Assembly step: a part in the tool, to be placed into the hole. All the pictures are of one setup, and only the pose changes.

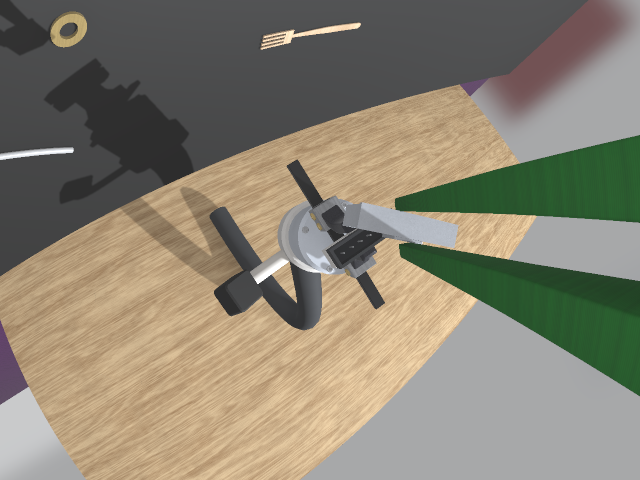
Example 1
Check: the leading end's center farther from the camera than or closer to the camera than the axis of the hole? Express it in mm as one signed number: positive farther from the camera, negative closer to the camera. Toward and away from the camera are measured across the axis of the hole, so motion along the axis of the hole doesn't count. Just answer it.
-3.6

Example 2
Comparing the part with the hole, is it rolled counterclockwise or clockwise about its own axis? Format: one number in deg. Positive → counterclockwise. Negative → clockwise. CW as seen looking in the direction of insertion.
-43

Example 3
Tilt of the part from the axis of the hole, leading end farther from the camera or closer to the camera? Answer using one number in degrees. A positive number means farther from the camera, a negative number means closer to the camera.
0

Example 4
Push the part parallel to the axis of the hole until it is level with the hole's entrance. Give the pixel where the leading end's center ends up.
x=359, y=231

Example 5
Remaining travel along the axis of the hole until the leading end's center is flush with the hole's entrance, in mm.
40.8 mm

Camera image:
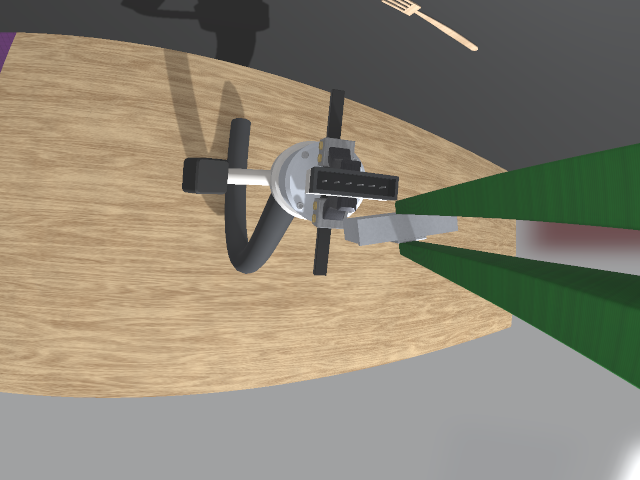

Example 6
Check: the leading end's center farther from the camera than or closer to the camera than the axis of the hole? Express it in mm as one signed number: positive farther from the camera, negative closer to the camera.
+6.2

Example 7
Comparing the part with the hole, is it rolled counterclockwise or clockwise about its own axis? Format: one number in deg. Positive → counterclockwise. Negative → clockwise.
+11

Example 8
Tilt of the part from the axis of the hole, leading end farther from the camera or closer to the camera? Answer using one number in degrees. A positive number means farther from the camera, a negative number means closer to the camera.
+1

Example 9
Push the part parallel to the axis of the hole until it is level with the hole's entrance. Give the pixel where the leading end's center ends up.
x=369, y=220

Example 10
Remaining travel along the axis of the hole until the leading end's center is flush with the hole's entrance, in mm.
21.7 mm

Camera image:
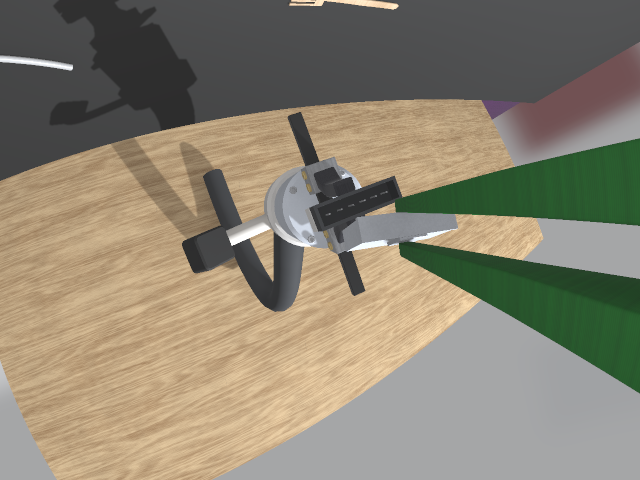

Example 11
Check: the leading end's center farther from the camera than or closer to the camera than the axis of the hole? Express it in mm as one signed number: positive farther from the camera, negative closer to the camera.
+4.7

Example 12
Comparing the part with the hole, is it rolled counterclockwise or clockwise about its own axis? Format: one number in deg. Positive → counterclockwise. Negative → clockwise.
-14

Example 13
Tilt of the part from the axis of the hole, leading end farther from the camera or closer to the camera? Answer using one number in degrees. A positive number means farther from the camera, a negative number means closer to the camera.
-2

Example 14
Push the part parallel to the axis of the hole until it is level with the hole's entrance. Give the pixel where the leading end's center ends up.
x=374, y=234

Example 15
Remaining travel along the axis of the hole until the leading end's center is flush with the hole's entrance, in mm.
15.2 mm

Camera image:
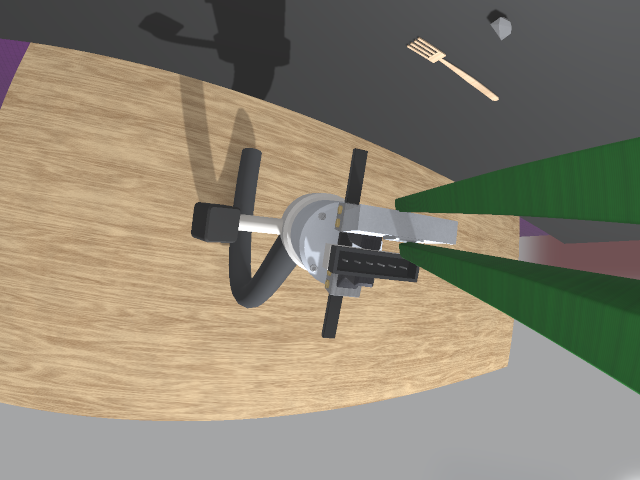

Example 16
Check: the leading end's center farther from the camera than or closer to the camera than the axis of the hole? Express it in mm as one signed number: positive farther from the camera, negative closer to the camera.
-4.7

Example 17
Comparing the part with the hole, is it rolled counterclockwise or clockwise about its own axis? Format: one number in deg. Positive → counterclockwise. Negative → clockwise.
+1

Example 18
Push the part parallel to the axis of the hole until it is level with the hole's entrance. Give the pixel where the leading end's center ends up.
x=377, y=227

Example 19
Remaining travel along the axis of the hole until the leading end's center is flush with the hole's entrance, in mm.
11.7 mm

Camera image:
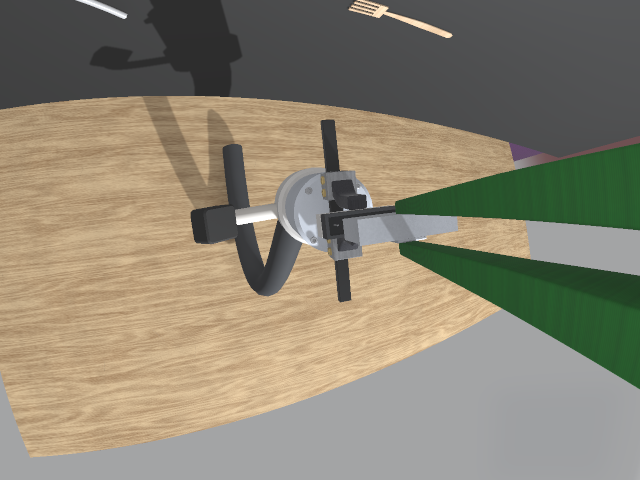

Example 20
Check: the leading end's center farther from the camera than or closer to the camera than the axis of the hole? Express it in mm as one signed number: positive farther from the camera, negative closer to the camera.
0.0

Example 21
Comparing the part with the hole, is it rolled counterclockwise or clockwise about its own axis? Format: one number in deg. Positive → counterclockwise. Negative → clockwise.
0

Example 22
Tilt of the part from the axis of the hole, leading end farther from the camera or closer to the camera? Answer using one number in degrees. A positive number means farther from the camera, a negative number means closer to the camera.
0

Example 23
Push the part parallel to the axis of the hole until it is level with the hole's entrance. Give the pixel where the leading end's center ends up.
x=368, y=221

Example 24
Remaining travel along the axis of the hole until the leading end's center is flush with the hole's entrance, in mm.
24.2 mm

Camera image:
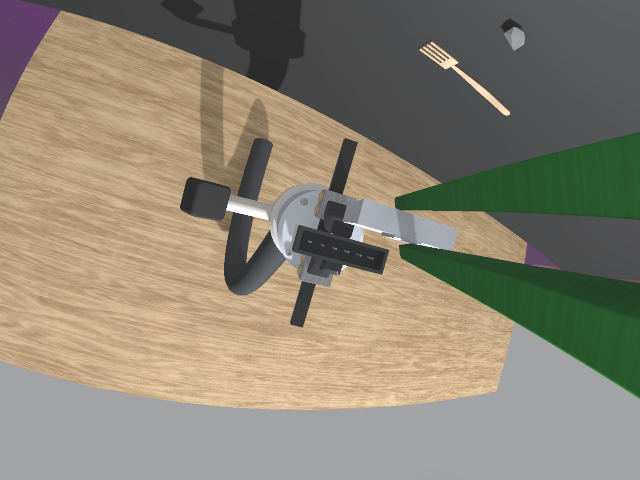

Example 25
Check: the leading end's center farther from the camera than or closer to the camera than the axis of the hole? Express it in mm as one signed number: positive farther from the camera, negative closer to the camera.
+13.3

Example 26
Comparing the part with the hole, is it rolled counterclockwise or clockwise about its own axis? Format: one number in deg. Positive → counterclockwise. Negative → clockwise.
0

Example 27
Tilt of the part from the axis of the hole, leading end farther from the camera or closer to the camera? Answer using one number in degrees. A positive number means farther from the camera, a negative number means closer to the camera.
-2

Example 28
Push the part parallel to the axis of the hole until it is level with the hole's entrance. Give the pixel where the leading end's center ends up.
x=377, y=223

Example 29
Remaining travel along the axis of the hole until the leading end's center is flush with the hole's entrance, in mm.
Hard to tell when looking along the axis: about 0 to 15 mm. A look from the side would help.

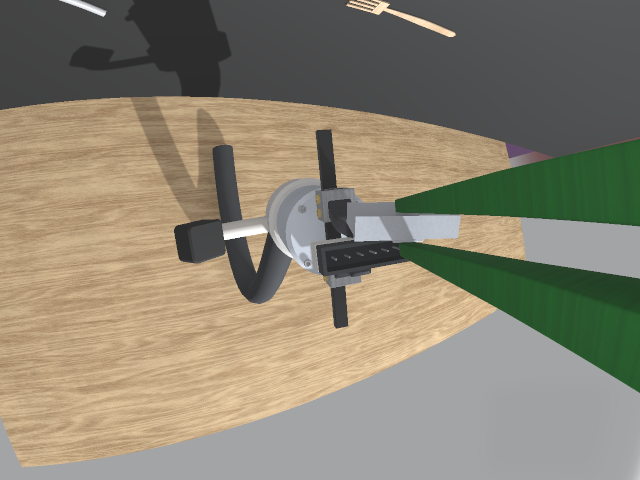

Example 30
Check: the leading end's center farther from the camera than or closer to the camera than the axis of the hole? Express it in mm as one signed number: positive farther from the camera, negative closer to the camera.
+4.2

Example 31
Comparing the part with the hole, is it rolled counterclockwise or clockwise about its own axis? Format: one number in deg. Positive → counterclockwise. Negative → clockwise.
-5

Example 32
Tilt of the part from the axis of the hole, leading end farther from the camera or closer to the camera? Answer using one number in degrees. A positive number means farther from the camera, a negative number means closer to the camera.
+5

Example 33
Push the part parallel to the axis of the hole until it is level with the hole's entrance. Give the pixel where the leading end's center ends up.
x=387, y=211

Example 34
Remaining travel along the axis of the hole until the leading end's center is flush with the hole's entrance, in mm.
4.9 mm

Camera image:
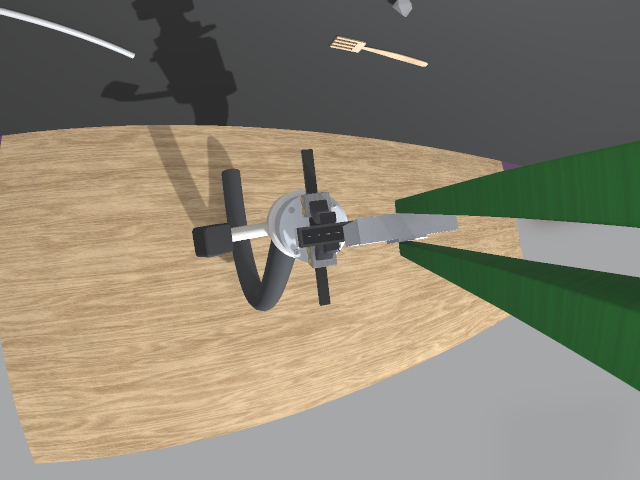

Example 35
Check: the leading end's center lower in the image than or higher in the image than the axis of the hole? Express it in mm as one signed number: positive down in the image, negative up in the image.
-0.6

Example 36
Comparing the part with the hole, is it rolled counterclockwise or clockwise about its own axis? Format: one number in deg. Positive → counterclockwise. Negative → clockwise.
0

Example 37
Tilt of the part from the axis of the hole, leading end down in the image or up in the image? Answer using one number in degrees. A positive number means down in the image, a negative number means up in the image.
+5

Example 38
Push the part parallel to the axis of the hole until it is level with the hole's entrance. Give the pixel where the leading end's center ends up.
x=345, y=232

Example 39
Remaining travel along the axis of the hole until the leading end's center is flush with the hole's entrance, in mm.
Hard to tell when looking along the axis: about 47 to 68 mm. A look from the side would help.
